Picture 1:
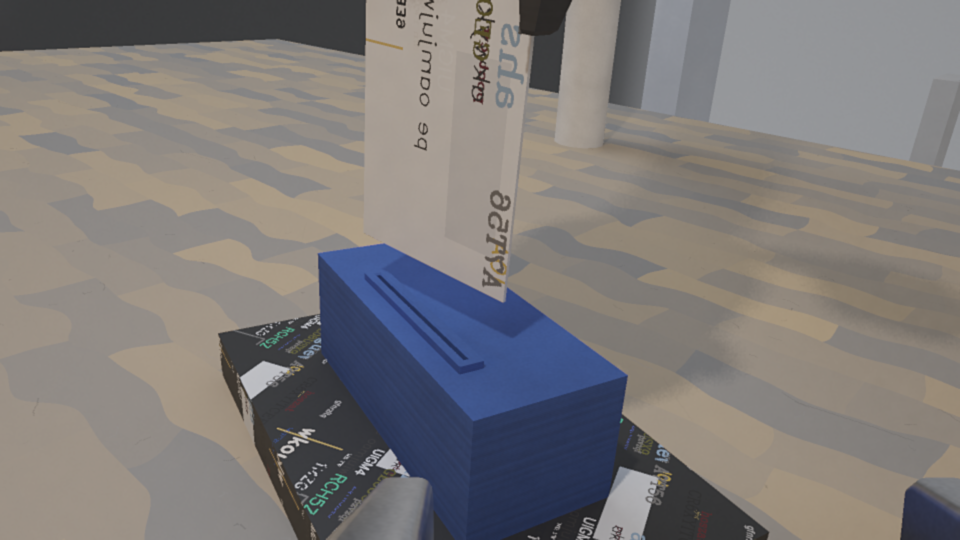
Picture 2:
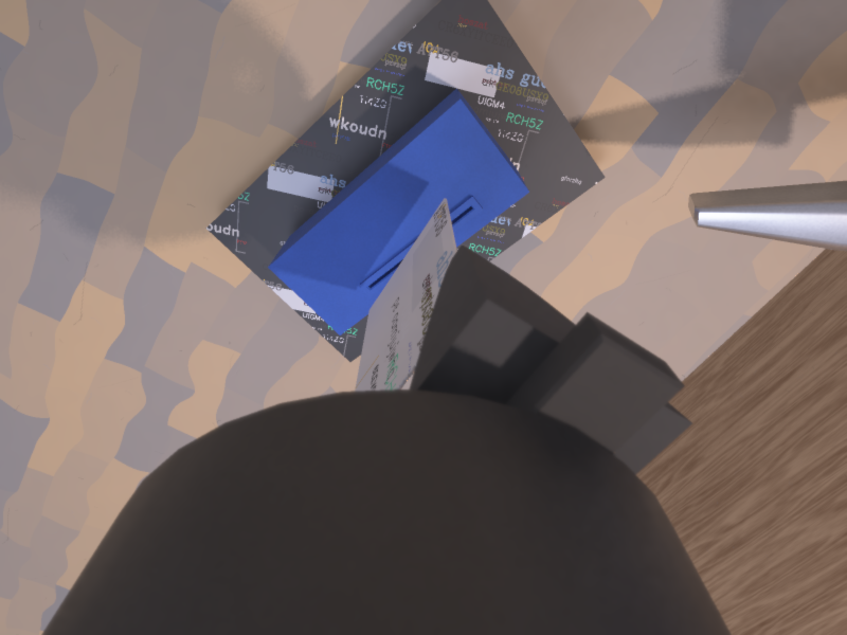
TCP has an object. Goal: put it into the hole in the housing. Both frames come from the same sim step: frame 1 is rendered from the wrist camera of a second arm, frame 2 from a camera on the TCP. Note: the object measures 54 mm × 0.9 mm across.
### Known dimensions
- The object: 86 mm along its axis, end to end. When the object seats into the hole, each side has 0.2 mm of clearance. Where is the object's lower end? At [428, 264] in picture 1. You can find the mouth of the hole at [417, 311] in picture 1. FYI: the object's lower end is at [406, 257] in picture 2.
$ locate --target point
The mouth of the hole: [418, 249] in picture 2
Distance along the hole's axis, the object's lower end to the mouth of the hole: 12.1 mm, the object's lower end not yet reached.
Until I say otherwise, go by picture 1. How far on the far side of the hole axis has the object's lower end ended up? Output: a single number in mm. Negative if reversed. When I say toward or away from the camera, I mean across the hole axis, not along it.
3.9
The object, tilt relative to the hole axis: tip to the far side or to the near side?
Far side
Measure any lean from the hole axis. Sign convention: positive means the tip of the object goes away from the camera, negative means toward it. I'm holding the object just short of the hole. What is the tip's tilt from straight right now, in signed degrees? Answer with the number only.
2
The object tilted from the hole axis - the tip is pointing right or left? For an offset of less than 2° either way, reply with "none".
none
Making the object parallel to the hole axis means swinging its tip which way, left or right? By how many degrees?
1° right
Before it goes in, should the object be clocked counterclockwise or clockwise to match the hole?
clockwise
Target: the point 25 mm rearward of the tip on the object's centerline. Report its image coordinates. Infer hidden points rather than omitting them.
[433, 176]
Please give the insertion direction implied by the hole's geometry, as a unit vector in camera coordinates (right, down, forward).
[-0.06, 0.92, 0.40]
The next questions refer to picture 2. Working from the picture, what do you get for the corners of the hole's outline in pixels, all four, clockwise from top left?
[369, 285], [469, 207], [471, 210], [371, 287]
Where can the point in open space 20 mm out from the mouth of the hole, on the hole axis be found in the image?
[416, 269]
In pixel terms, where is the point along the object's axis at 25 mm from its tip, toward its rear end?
[404, 283]
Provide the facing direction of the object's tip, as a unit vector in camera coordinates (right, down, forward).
[-0.01, -0.46, 0.89]
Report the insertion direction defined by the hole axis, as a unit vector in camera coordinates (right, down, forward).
[0.02, -0.49, 0.87]
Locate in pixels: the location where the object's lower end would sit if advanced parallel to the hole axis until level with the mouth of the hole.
[407, 245]
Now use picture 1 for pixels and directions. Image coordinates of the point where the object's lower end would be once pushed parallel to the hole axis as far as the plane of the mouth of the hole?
[427, 305]
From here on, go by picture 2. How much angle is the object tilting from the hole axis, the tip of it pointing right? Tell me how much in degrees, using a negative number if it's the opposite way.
-2
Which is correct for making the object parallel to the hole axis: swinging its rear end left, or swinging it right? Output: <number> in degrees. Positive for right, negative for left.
-2
